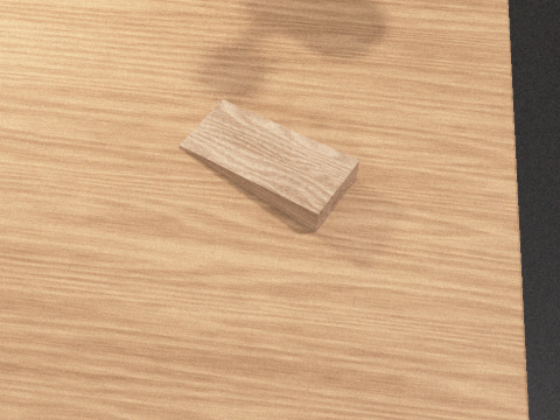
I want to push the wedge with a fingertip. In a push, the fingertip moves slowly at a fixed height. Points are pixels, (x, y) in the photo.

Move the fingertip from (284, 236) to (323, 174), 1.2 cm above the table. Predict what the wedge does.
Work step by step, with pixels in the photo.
In the photo, it goes mostly up.
The center of mass is at (285, 167).
The push's line passes right of the center of mass.
Pushing up, right of the center of mass, turns it counterclockwise.
Answer: It slides, and turns counterclockwise by about 40° (seen from above).
